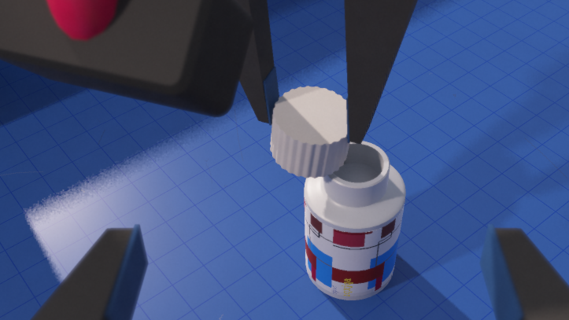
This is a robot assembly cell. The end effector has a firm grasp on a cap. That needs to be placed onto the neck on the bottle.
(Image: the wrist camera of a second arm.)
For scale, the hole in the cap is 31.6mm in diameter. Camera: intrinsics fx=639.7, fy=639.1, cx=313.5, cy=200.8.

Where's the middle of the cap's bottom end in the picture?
[308, 148]
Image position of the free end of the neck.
[356, 162]
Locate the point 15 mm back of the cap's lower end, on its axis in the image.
[312, 125]
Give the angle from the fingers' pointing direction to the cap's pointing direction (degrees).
10.9
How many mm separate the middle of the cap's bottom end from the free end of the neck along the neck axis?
5.2 mm
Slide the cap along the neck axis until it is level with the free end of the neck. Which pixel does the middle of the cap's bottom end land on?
[309, 156]
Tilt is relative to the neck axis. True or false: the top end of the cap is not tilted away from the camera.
True
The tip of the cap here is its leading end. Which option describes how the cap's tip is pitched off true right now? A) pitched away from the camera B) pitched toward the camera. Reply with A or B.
A
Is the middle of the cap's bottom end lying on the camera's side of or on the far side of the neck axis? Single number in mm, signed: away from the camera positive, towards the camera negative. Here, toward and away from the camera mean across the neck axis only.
3.2
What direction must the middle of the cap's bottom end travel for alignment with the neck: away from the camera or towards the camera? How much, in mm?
3.2 mm towards
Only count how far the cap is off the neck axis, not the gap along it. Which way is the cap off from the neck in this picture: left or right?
left
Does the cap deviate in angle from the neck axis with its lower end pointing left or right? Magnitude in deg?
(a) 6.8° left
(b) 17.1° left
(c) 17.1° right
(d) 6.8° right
a
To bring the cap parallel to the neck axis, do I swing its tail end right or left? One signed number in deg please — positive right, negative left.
-6.8
